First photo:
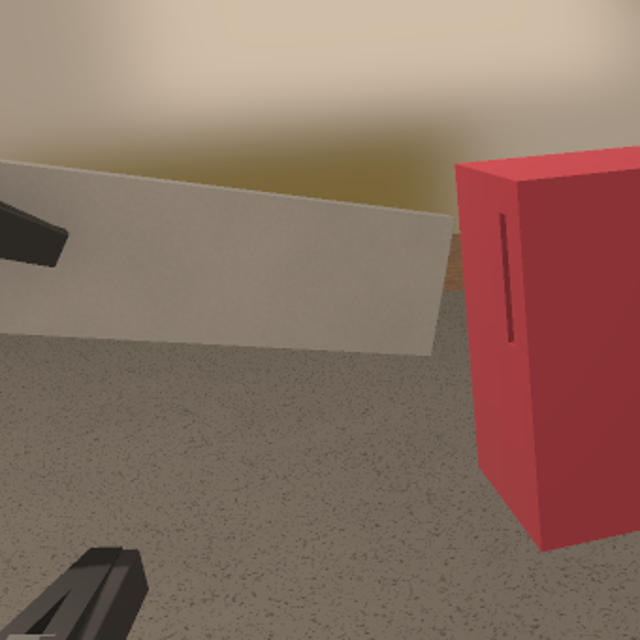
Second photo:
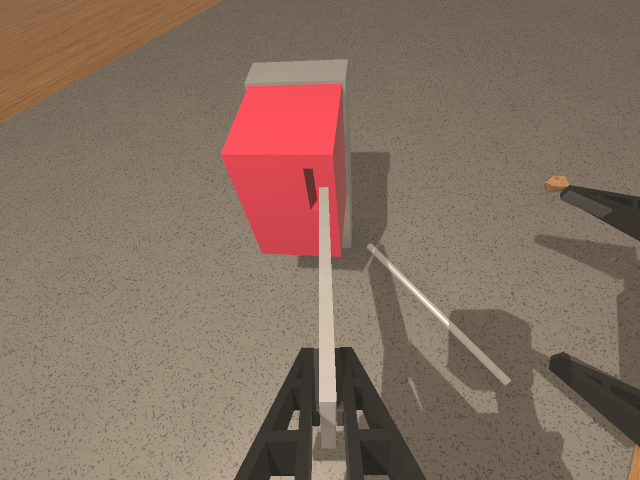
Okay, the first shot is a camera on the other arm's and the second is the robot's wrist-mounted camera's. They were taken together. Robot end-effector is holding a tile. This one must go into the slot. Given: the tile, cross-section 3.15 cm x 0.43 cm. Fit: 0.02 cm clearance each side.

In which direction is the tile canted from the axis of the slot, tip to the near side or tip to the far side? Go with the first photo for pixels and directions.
Far side

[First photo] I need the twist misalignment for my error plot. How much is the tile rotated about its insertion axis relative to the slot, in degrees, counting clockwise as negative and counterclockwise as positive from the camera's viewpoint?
-3.2°

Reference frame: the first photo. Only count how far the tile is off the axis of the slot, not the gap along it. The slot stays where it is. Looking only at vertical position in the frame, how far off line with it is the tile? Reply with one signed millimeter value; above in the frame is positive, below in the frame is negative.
+1 mm

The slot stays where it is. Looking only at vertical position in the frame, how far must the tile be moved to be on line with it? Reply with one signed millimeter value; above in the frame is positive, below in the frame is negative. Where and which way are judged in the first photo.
-1 mm

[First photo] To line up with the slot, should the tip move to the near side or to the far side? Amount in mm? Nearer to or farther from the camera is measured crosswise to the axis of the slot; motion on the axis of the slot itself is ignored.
Far side, 9 mm

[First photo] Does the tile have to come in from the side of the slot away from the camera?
No

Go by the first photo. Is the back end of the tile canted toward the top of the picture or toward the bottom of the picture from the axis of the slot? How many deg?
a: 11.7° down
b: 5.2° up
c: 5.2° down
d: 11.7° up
d
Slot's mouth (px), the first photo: (506, 280)
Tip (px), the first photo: (440, 285)
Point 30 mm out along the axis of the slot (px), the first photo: (382, 297)
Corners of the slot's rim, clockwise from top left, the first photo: (499, 212), (505, 215), (514, 347), (508, 342)
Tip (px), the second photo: (324, 214)
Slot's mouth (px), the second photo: (311, 191)
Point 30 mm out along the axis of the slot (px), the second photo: (303, 236)
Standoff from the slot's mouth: 18 mm
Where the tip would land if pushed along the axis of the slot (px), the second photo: (327, 187)
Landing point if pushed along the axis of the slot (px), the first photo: (517, 275)
